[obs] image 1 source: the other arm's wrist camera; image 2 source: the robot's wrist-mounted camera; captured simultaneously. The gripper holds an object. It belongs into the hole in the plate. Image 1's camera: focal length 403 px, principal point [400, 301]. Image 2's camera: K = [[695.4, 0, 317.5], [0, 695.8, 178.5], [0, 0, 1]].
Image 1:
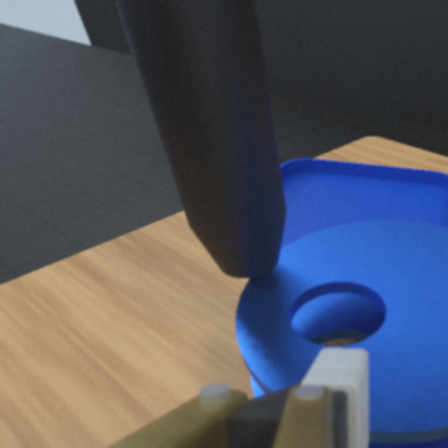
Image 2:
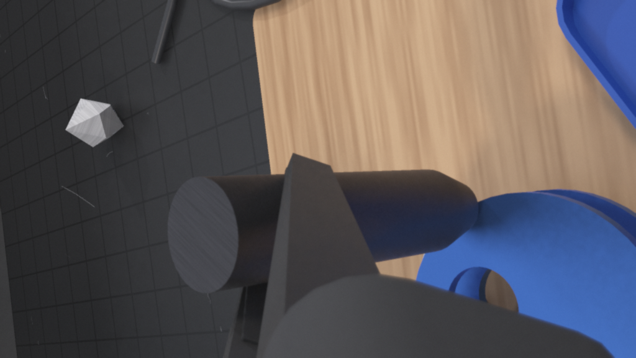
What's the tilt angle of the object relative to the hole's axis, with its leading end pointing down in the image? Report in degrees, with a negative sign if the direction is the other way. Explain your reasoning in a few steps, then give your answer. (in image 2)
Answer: Leading end at [455, 207]
50 mm back along its center line: [375, 216]
If it were straight, that would be at [374, 216]
The difference has a component of 0.0 px up in the image
At about 2.93 px/mm, that's 0.0 / 2.93 = 0.0 mm
Its back end leans asin(0.0 / 50) = 0° that way
=> 0
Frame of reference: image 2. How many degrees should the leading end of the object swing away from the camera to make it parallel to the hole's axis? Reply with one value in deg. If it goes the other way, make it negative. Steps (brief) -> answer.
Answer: Leading end at [455, 207]
50 mm back along its center line: [375, 216]
If it were straight, that would be at [374, 216]
The difference has a component of 0.9 px closer to the camera
At about 2.27 px/mm, that's 0.9 / 2.27 = 0.4 mm
Its back end leans asin(0.4 / 50) = 0° that way
=> 0
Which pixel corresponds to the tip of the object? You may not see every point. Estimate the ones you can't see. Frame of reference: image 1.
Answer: [249, 261]
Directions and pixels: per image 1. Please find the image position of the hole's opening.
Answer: [338, 311]
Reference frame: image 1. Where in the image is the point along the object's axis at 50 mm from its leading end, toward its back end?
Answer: [215, 114]
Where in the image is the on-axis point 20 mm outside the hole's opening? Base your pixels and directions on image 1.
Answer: [334, 261]
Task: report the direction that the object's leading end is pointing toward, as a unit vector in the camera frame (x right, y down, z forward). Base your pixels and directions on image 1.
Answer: [-0.05, 0.76, 0.65]
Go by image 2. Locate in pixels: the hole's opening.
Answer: [481, 307]
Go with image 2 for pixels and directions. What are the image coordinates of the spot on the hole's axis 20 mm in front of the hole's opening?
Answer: [452, 316]
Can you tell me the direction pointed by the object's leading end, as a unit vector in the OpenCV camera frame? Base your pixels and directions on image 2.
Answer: [0.69, -0.03, 0.72]
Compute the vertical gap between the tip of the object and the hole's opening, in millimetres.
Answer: 3.9 mm
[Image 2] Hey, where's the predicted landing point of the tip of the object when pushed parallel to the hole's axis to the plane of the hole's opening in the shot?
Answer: [461, 207]
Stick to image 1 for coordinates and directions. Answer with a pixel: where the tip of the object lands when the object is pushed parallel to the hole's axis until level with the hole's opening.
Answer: [251, 270]
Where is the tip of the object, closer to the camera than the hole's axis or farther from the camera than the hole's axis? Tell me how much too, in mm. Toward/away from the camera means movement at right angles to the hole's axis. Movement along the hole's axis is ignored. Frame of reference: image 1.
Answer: farther, 29.8 mm
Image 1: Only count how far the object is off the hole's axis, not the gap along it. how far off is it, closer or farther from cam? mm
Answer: farther, 29.8 mm
